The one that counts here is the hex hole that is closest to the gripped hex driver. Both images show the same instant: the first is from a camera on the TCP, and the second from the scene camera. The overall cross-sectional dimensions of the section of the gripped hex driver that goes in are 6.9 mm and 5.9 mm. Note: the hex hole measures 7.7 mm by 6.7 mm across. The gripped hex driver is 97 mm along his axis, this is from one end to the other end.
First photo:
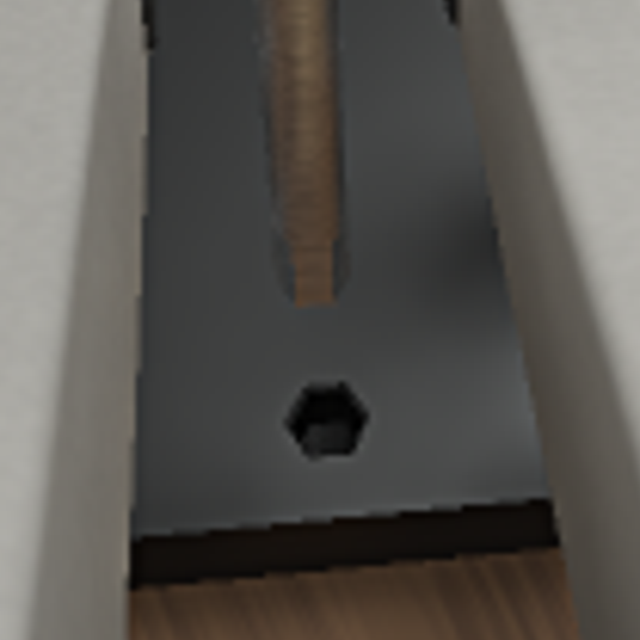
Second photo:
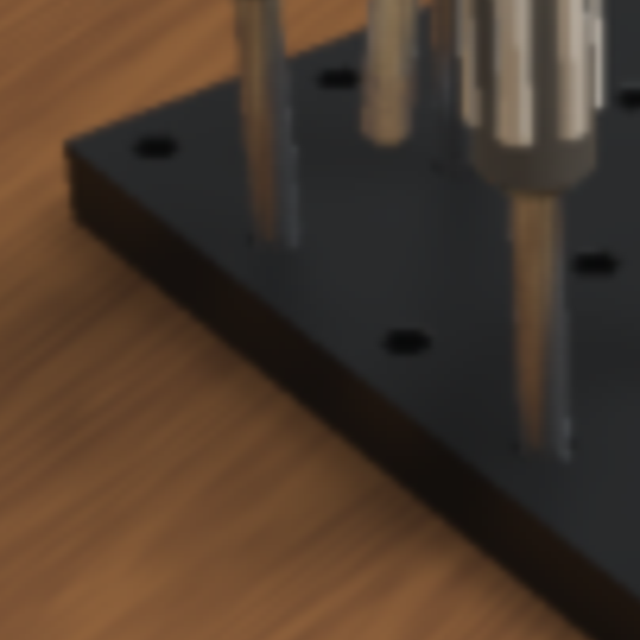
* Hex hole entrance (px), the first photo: (327, 419)
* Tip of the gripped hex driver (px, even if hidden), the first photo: (313, 280)
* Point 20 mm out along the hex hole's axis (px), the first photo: (320, 331)
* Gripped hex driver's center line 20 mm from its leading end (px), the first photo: (305, 144)
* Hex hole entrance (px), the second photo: (406, 338)
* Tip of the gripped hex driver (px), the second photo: (386, 135)
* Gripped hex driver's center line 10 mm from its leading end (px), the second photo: (390, 67)
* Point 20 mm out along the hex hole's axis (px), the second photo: (398, 214)
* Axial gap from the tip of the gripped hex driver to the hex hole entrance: 32.6 mm
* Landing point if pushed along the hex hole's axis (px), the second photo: (399, 340)
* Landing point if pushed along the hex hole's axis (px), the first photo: (326, 430)
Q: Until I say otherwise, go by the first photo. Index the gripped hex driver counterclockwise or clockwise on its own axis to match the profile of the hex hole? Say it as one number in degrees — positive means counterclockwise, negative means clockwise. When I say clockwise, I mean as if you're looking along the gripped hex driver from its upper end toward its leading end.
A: 0
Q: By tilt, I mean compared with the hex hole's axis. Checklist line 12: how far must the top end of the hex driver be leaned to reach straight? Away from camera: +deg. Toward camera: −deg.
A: -7°
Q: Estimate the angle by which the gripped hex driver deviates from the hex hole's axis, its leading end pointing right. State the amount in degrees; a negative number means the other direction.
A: -1
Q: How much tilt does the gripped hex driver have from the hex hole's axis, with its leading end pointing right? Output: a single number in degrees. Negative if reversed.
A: -1
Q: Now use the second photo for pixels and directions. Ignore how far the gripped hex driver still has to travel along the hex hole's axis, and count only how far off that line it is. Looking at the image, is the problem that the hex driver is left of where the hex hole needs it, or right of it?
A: It's left of it.
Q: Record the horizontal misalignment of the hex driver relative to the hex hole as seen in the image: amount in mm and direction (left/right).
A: 1.1 mm left
